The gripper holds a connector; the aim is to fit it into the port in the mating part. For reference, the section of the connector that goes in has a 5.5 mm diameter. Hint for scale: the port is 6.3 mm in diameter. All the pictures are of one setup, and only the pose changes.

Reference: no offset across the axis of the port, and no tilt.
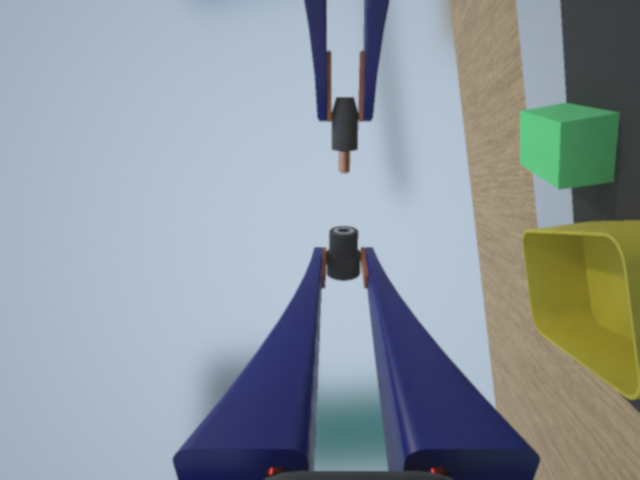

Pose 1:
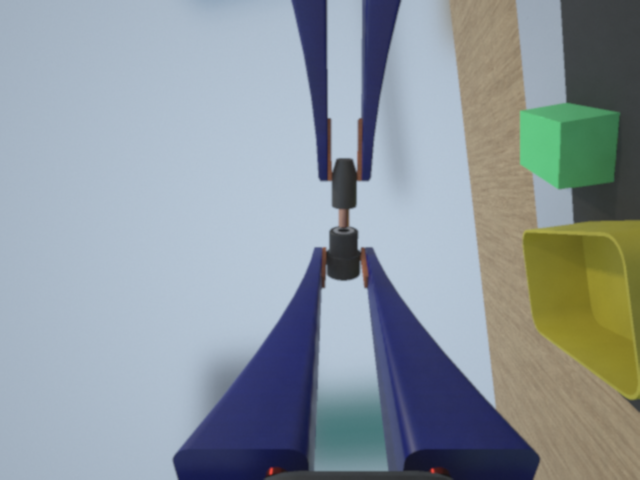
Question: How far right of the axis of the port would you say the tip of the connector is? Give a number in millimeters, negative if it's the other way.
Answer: 0.1
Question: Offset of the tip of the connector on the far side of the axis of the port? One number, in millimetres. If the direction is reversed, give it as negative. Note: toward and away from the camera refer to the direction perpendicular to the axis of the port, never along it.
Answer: 0.0
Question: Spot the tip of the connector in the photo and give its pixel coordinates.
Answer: [344, 226]
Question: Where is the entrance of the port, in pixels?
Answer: [343, 230]
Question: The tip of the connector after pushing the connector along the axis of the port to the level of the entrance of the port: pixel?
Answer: [343, 230]

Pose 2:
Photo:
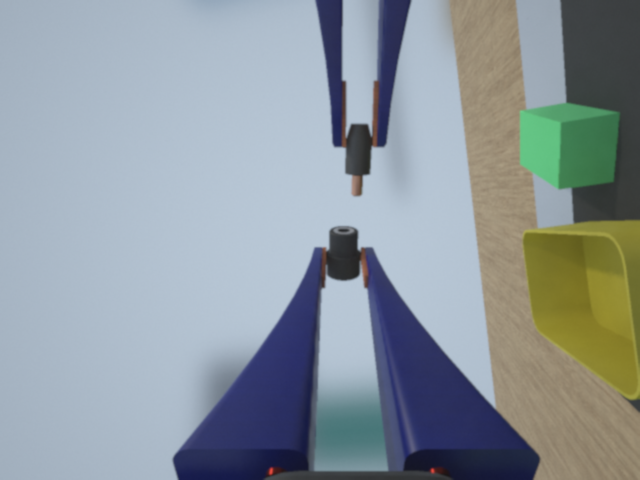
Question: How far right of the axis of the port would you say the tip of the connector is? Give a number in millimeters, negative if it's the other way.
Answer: 6.2
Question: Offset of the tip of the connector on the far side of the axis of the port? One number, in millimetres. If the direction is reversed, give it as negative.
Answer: 0.9
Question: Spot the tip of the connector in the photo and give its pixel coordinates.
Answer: [356, 195]
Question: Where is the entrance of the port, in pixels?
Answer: [343, 230]
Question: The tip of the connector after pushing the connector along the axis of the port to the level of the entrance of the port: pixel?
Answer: [355, 230]

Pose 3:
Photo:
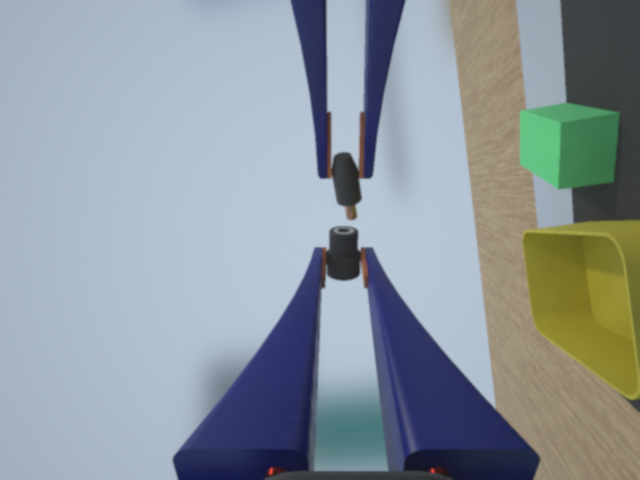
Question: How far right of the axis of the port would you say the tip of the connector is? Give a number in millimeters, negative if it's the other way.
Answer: 4.1
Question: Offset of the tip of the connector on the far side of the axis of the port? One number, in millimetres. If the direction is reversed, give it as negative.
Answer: -0.3
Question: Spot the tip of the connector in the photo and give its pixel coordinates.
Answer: [352, 218]
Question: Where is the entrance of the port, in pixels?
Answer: [343, 230]
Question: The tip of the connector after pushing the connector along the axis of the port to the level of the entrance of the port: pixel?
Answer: [351, 230]
